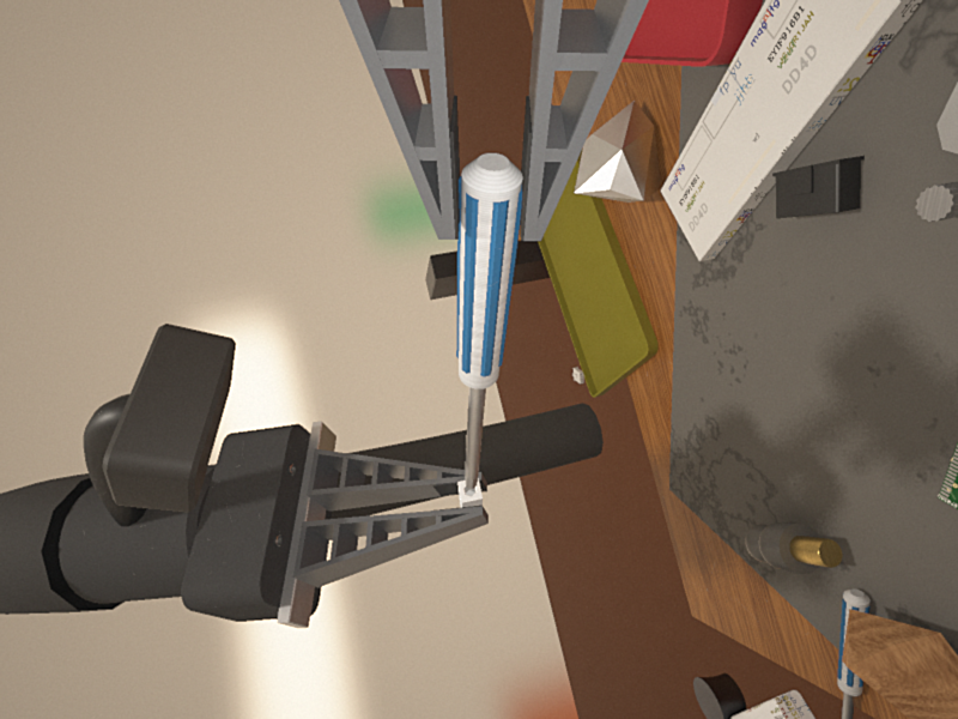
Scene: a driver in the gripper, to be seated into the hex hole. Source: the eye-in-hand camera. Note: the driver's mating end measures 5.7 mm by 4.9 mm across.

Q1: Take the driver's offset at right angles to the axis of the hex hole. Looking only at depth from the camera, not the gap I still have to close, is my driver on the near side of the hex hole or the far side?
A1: It's on the near side.

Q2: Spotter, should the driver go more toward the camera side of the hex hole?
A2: No

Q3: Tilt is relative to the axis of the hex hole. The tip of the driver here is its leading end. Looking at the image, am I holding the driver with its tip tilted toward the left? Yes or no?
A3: Yes

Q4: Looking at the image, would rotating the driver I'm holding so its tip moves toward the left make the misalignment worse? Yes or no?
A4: Yes

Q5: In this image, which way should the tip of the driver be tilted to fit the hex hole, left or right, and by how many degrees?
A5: Right, 2.7 degrees
